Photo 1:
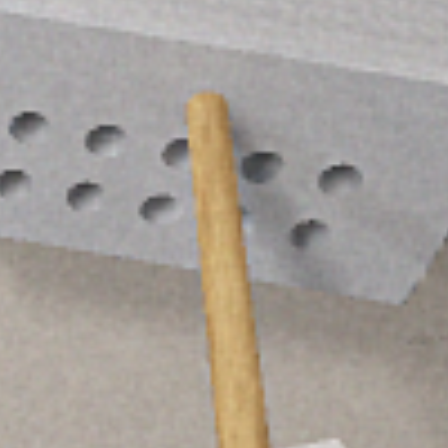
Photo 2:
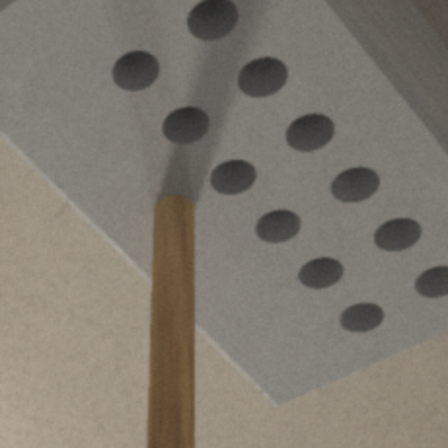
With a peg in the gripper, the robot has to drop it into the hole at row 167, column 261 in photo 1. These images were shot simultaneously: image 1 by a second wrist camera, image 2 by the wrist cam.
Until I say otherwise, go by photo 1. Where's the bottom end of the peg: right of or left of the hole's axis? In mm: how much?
left, 5.0 mm
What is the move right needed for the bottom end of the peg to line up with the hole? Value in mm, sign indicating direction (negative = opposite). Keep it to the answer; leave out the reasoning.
5.0
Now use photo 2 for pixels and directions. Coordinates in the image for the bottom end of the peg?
(174,210)
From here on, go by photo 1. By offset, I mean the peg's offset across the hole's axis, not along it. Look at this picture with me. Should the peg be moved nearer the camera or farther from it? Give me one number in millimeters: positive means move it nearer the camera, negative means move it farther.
-9.2 mm
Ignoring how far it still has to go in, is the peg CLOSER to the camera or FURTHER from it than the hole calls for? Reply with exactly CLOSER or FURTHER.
CLOSER
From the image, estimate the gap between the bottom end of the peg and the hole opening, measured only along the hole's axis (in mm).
0.2 mm
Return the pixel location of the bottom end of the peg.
(206,107)
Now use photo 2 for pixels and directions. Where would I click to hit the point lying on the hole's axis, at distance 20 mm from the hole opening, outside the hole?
(192,256)
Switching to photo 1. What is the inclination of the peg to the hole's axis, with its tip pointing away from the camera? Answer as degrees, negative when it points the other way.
1
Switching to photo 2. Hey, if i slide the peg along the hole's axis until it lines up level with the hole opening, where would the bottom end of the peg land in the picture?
(174,209)
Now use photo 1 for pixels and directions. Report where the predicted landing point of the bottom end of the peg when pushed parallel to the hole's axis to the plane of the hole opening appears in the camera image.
(206,106)
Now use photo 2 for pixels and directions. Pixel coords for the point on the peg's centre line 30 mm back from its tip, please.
(171,415)
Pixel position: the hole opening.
(185,125)
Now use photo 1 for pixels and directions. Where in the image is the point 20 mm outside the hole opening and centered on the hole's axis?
(274,304)
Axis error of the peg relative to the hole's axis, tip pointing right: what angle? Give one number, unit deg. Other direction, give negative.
-2
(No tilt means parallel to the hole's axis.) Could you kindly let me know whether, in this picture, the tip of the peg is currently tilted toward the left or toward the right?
The tip is tilted toward the left.
